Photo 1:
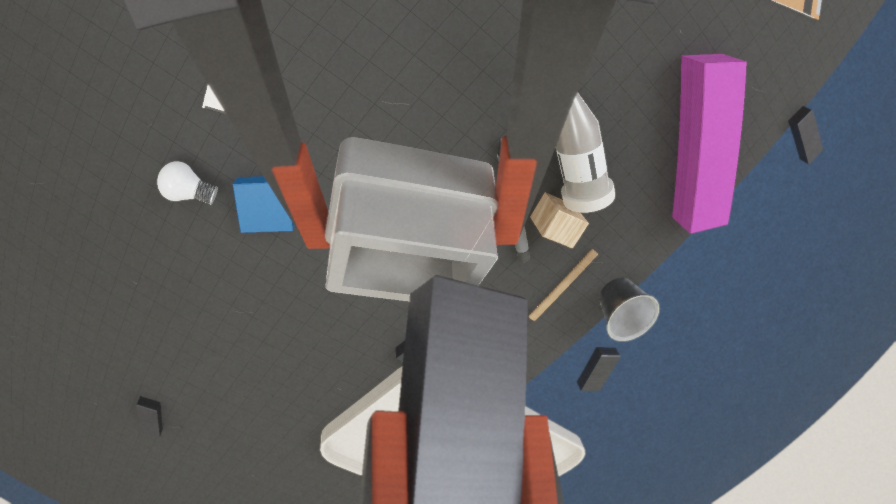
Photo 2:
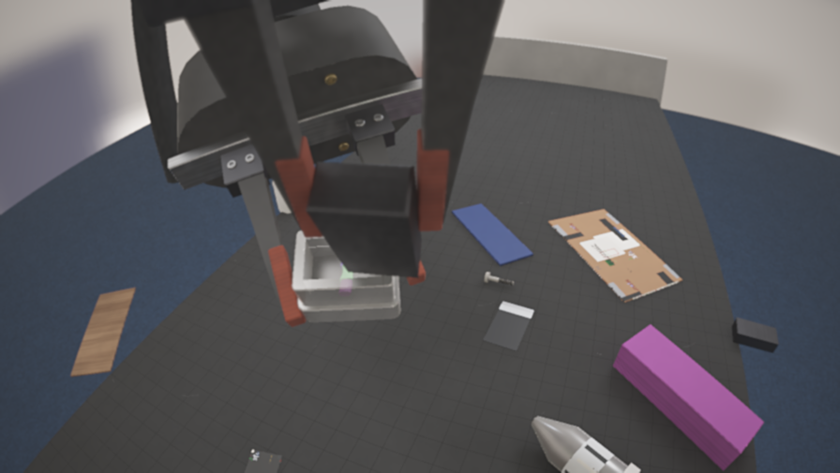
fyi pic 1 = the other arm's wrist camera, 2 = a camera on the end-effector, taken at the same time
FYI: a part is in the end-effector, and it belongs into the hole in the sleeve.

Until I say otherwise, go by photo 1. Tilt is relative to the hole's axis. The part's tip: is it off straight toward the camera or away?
Toward, by 9°.

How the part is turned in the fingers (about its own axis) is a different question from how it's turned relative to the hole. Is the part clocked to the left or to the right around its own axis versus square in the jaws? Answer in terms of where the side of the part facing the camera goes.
Right

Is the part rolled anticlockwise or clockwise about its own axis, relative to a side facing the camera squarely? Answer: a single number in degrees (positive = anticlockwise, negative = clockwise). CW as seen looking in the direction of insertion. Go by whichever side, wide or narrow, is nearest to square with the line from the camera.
-28

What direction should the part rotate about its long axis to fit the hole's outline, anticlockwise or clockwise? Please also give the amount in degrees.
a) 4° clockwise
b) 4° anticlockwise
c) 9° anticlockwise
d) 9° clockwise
c

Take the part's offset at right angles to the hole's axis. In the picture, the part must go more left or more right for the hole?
More left

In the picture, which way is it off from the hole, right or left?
right

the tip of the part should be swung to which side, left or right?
left

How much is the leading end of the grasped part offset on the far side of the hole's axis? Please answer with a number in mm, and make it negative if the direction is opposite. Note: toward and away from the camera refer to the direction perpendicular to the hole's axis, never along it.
6

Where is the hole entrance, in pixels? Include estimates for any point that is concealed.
[407, 275]

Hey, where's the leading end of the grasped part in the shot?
[468, 293]

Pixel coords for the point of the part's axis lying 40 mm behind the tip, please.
[455, 492]

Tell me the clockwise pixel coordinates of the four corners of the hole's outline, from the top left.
[351, 245], [477, 263], [453, 299], [341, 286]

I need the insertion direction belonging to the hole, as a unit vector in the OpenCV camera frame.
[-0.04, -0.82, 0.57]

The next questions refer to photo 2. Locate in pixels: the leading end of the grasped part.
[385, 257]

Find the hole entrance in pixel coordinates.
[342, 256]

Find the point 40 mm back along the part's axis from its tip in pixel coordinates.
[364, 199]

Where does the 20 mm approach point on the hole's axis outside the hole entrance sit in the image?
[331, 221]

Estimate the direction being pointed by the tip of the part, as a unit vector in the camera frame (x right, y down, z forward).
[0.04, 0.36, 0.93]

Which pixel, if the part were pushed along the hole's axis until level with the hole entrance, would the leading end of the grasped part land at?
[385, 259]

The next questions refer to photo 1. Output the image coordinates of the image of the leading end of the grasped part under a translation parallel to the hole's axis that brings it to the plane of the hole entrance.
[468, 287]
